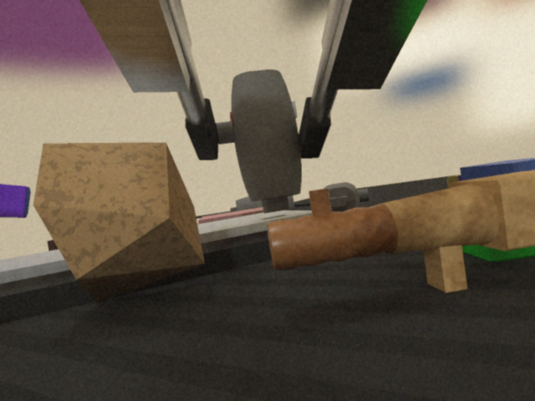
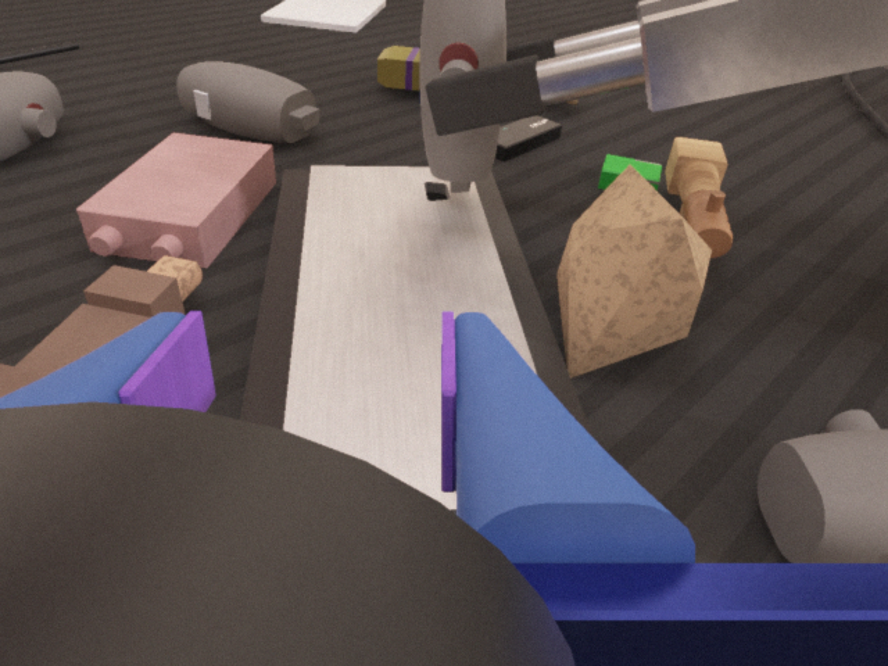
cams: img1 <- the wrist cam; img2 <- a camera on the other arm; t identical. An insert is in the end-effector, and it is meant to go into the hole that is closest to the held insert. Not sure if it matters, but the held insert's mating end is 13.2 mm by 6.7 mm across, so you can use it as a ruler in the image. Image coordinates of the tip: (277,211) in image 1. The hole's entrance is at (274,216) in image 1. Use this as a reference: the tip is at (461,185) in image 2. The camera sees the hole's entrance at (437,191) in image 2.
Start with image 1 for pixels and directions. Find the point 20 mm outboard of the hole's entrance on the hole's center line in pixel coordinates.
(268,178)
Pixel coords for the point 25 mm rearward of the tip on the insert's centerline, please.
(269,161)
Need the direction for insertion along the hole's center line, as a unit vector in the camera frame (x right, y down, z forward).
[0.15, 0.99, 0.03]
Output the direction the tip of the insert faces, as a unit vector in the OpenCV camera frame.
[0.16, 0.99, -0.03]
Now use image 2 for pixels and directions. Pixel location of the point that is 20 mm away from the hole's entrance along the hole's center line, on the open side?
(440,137)
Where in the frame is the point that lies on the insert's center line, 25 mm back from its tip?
(462,115)
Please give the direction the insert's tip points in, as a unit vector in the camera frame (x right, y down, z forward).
[0.00, 0.79, 0.62]
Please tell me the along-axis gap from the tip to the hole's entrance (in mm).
3
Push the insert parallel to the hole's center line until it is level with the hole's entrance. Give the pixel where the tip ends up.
(460,193)
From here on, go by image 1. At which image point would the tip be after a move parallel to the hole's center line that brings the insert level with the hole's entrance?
(278,217)
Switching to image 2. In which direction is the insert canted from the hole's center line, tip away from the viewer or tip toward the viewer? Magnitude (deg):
0°
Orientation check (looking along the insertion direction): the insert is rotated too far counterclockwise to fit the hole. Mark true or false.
False
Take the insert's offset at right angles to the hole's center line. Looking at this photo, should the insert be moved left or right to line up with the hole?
It should be moved left.
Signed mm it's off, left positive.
-8 mm
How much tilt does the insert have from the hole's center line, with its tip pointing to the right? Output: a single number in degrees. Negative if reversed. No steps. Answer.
4
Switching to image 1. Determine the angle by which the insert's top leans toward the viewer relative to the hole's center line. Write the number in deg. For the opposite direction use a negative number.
-4
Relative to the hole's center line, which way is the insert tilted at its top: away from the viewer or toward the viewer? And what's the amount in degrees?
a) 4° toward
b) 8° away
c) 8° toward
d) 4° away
d
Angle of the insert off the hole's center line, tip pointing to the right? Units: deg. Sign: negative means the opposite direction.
0
